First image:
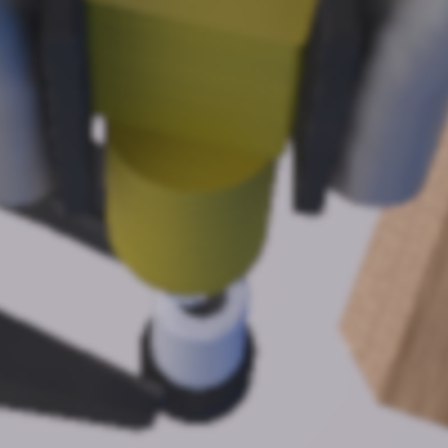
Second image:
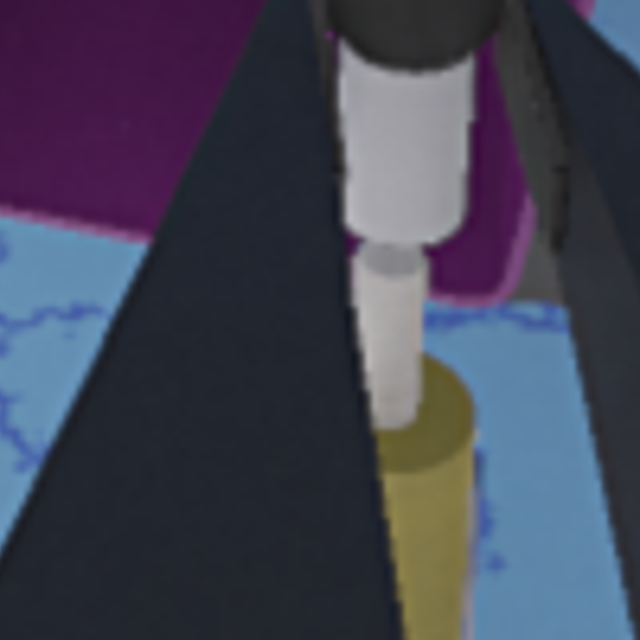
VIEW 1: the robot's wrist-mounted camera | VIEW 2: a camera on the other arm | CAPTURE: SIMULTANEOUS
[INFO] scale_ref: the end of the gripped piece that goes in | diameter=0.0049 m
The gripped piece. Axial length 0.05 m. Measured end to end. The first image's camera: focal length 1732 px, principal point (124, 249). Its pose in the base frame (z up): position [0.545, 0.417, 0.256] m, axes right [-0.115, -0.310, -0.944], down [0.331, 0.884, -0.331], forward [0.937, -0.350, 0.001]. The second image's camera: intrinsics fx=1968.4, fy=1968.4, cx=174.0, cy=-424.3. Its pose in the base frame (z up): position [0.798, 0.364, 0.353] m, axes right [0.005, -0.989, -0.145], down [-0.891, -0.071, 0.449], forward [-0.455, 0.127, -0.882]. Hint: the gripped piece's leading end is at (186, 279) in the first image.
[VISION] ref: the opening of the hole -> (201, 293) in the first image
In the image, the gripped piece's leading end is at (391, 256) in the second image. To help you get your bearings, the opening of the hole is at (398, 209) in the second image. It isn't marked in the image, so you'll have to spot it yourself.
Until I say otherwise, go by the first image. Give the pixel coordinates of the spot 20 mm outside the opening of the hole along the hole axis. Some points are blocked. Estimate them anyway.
(208, 203)

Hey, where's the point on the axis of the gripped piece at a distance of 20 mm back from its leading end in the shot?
(190, 186)

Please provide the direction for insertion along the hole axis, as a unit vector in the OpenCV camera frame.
[0.01, 0.39, 0.92]

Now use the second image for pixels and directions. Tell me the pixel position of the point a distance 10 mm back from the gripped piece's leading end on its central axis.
(385, 372)

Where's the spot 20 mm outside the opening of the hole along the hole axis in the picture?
(385, 437)

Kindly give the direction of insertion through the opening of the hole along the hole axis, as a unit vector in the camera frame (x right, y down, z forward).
[0.01, -0.95, -0.32]

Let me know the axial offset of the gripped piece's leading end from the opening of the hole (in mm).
3

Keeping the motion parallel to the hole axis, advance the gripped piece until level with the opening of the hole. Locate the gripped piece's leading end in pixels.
(393, 221)

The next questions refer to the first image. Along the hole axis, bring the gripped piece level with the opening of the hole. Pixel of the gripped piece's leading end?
(185, 291)

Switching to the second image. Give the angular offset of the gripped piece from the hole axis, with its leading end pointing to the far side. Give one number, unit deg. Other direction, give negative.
0

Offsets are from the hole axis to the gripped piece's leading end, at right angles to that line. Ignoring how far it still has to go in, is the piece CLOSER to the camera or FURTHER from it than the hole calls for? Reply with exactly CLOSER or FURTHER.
CLOSER

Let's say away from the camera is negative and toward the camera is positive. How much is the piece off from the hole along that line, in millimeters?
+1 mm

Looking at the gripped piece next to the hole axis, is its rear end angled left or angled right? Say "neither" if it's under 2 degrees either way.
neither
